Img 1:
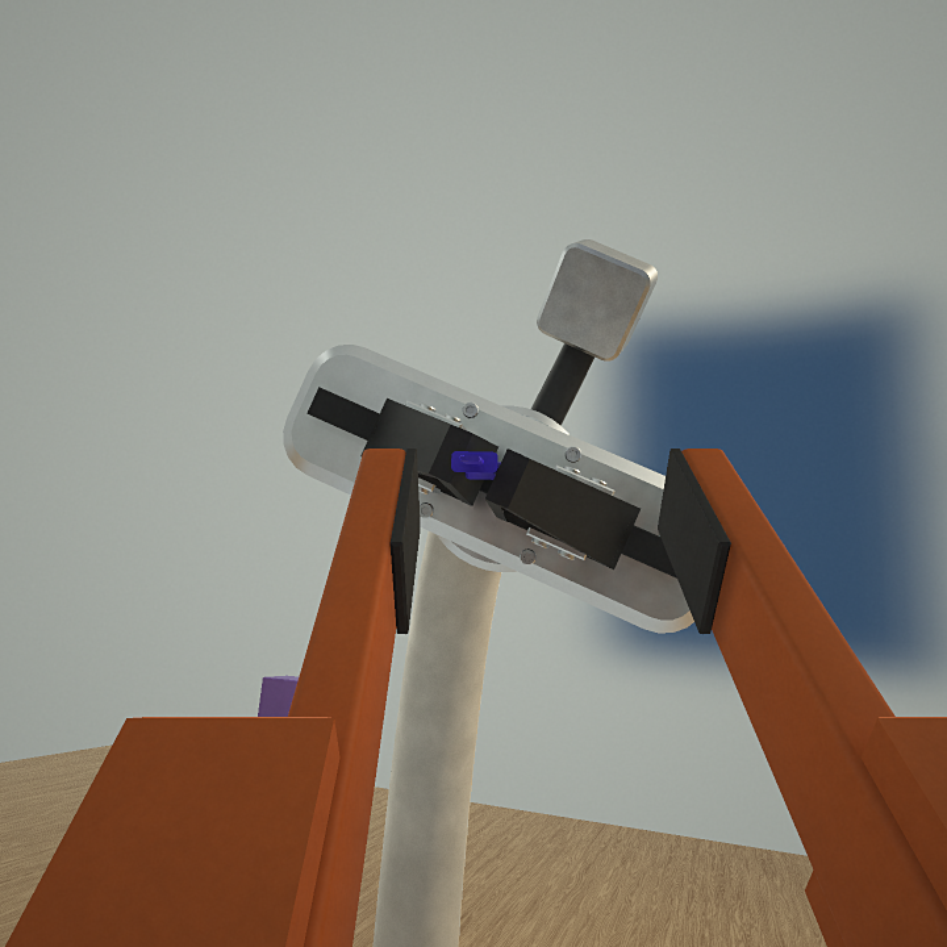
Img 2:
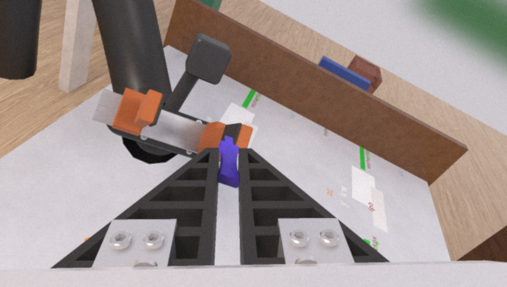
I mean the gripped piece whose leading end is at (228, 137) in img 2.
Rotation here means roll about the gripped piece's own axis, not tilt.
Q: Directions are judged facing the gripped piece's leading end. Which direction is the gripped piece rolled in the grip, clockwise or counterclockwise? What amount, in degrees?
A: 22.2° counterclockwise
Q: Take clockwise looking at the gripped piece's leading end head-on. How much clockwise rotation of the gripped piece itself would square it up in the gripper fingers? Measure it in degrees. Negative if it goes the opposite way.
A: +22.2
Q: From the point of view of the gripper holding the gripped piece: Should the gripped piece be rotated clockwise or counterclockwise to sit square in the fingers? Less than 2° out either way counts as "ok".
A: Counterclockwise
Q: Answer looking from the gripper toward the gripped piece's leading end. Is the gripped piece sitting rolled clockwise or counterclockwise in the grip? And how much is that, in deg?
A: 22.2° clockwise
